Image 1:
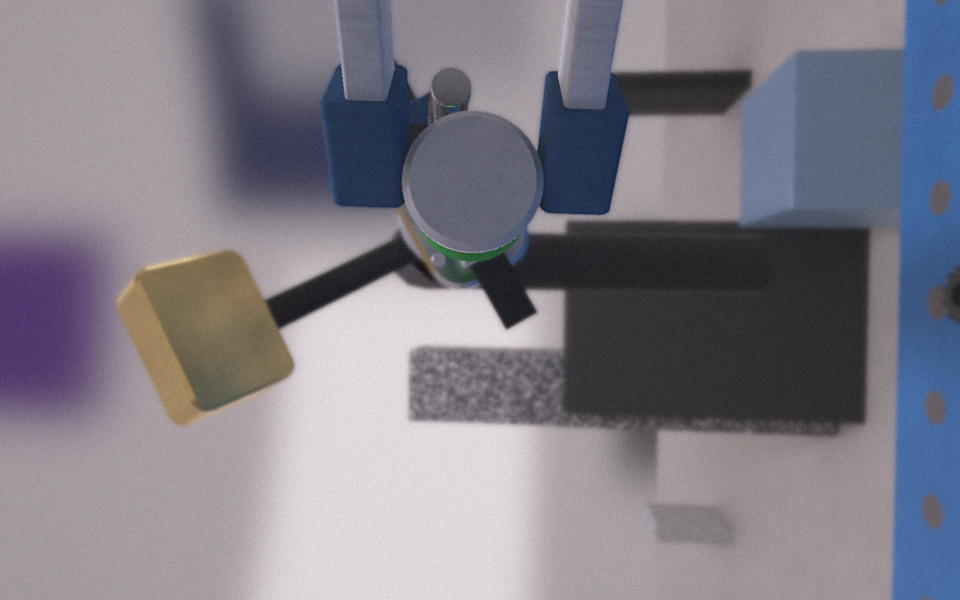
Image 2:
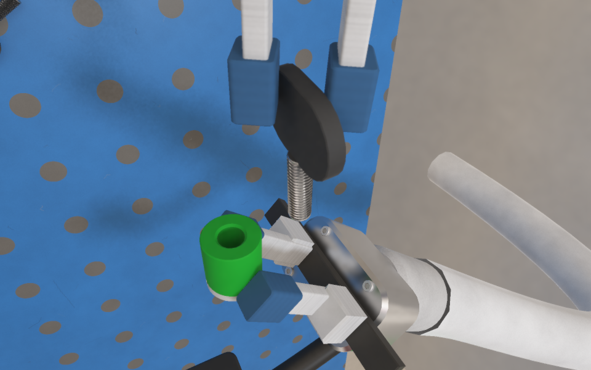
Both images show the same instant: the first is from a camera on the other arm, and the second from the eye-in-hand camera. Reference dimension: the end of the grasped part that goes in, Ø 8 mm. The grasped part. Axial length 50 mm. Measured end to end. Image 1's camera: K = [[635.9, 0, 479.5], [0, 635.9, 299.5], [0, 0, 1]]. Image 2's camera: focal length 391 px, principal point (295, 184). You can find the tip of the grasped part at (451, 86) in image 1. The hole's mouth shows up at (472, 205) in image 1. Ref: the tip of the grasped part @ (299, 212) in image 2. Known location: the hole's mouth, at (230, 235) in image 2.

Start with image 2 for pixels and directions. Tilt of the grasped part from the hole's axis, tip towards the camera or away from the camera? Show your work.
If it were straight, the grasped part would be seen about 44° from end-on
It's seen about 37° from end-on
Its back end leans 44 - 37 = 7° towards the camera, so its tip points away from the camera
=> away
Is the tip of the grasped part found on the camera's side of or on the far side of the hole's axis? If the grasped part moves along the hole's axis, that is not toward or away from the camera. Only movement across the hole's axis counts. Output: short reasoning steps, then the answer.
Tip at (299, 212), hole at (230, 235)
Gap along the axis ≈ 5.0 mm
Pushed straight in, it lands at (298, 222)
Its miss has a component of 12.9 px away from the camera
Scale that way ≈ 2.27 px/mm
Offset = 12.9 / 2.27 = 5.7 mm
=> far side
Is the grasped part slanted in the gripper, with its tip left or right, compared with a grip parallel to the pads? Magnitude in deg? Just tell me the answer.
right, 2°
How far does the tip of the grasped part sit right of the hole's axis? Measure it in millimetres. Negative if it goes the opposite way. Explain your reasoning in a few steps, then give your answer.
Tip at (299, 212), hole at (230, 235)
Gap along the axis ≈ 5.0 mm
Pushed straight in, it lands at (298, 222)
Its miss has a component of 67.7 px right
Scale that way ≈ 3.01 px/mm
Offset = 67.7 / 3.01 = 22.5 mm
=> 22.5
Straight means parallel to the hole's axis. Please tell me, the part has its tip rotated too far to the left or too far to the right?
Too far to the right.
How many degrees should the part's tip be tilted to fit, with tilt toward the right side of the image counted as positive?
-3°
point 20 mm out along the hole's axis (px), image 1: (471, 219)
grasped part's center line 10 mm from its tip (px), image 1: (448, 107)
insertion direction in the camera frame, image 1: [0.02, 0.00, -1.00]
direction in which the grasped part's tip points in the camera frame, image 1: [0.09, -0.10, -0.99]
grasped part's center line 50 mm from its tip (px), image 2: (302, 83)
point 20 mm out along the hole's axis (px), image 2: (226, 190)
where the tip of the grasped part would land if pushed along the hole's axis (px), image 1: (450, 76)
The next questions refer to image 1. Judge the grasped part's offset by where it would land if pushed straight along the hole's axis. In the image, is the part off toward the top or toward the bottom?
Top
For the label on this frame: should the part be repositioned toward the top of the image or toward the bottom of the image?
Bottom
